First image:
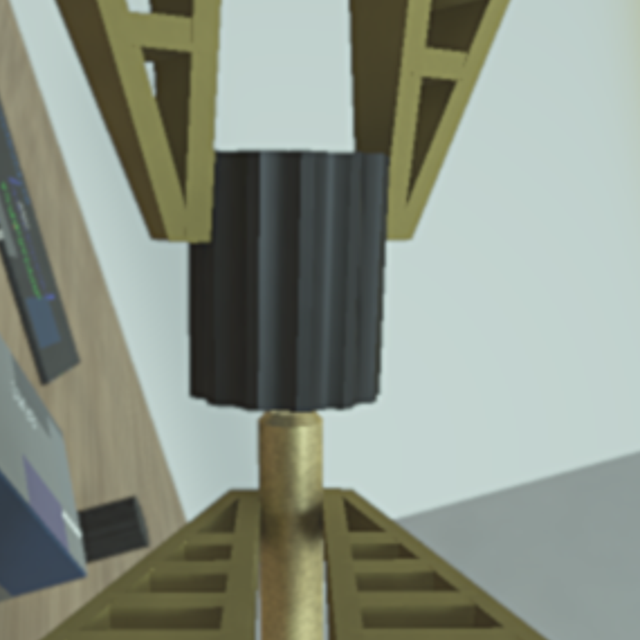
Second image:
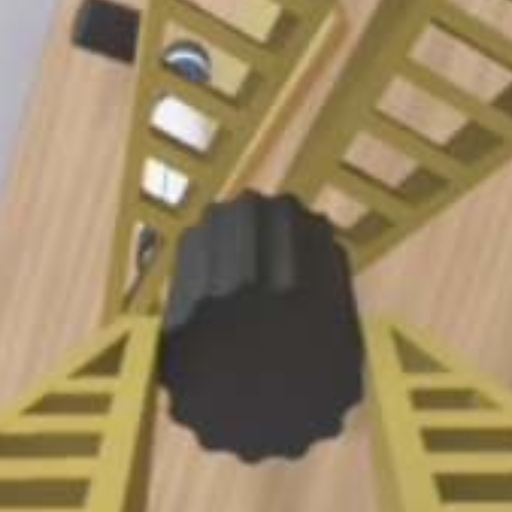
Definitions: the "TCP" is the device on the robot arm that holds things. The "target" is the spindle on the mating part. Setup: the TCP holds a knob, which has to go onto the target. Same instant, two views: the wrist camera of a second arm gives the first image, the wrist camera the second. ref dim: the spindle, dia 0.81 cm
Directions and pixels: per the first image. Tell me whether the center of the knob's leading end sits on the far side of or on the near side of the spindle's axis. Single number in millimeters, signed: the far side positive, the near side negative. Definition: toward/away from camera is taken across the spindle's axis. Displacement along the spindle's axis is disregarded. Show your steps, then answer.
The first image: leading end at (284, 393), spindle at (290, 409)
The second image: leading end at (260, 271), spindle at (164, 385)
Let g be the gap along the axis, d the offset away from the first image's camera, and s the offset to the right in the first image
s ≈ -0.6 mm
In the first image it looks 1.5 mm out along the axis: 0.97 g + 0.22 d = 1.5
In the second image it looks -12.5 mm out along the axis: 0.5 g + 0.78 d - 0.37 s = -12.5
Solving: g = 6.1 mm, d = -20.2 mm
So: -20.2
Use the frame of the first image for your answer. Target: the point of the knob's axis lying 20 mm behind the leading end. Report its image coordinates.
(287, 180)
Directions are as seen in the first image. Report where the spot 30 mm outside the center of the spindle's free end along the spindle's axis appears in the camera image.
(288, 145)
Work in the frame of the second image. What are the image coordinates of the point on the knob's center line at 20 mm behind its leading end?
(261, 364)
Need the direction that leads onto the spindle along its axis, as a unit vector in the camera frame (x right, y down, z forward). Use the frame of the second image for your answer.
[-0.04, -0.42, 0.91]
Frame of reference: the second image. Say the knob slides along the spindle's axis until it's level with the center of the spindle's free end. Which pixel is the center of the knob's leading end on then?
(258, 248)
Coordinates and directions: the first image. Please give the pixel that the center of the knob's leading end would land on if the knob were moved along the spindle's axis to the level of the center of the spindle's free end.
(284, 454)
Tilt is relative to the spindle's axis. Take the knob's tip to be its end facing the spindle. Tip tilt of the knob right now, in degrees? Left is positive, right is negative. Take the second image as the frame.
-2°
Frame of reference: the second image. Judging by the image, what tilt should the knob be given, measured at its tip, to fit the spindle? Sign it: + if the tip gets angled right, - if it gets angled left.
-2°
